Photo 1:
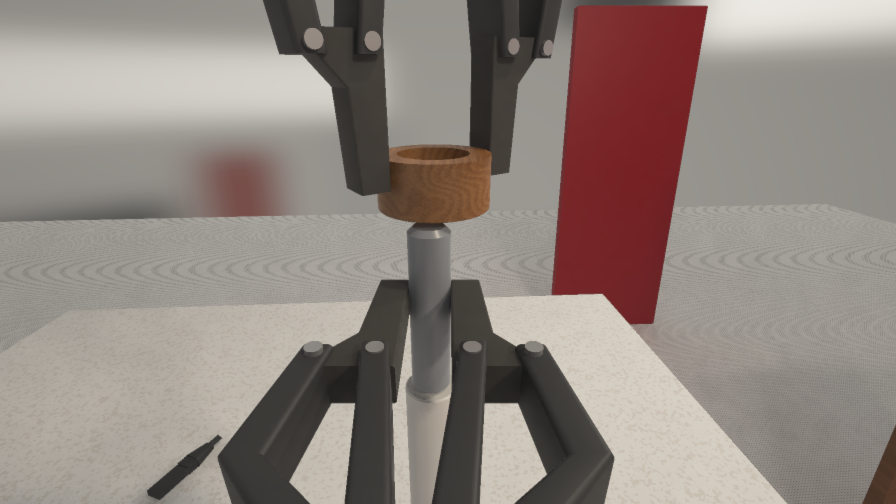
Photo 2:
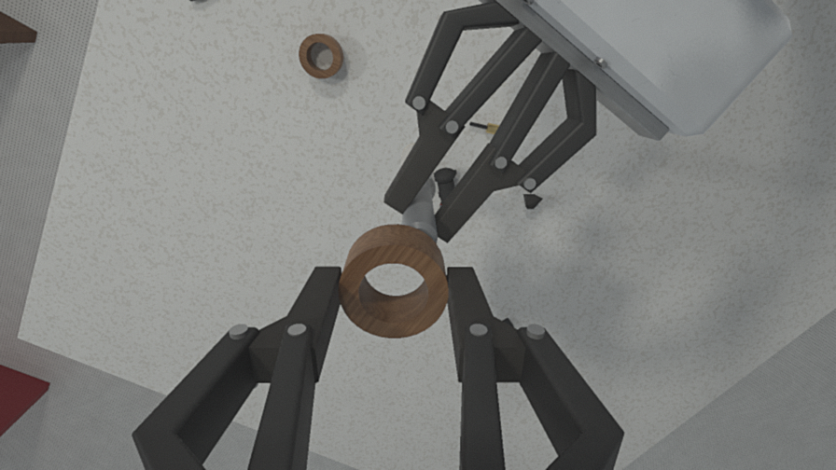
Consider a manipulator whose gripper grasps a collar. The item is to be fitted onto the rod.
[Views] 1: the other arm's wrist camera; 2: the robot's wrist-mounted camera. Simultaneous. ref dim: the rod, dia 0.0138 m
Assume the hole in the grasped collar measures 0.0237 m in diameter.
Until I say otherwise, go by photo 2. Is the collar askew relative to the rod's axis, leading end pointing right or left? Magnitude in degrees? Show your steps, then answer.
Leading end at (395, 269)
10 mm back along its center line: (394, 282)
If it were straight, that would be at (394, 282)
The difference has a component of 0.0 px left
At about 2.82 px/mm, that's 0.0 / 2.82 = 0.0 mm
Its back end leans asin(0.0 / 10) = 0° that way
So: 0°
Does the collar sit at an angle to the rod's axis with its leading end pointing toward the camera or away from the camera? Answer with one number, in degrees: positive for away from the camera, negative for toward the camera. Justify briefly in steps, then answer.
If it were straight, the collar would be seen about 29° from end-on
It's seen about 29° from end-on
Its back end leans 29 - 29 = 0°
So: 0
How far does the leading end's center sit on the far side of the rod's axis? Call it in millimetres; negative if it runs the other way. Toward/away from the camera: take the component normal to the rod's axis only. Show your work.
Photo 2: leading end at (395, 269), rod at (419, 240)
Photo 1: leading end at (434, 206), rod at (428, 225)
Let g be the gap along the axis, d the offset away from photo 2's camera, and s the offset to the right in photo 2
s ≈ -8.7 mm
In photo 2 it looks 10.3 mm out along the axis: 0.43 g + 0.9 d + 0.06 s = 10.3
In photo 1 it looks 6.6 mm out along the axis: 0.95 g + 0.28 d - 0.16 s = 6.6
Solving: g = 2.3 mm, d = 10.9 mm
So: 10.9
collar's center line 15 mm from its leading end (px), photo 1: (433, 161)
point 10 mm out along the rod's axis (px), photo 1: (428, 194)
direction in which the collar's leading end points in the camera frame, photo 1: [0.00, 0.93, 0.38]
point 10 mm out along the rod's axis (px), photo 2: (419, 253)
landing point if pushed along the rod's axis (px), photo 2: (395, 266)
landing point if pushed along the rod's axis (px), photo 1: (434, 212)
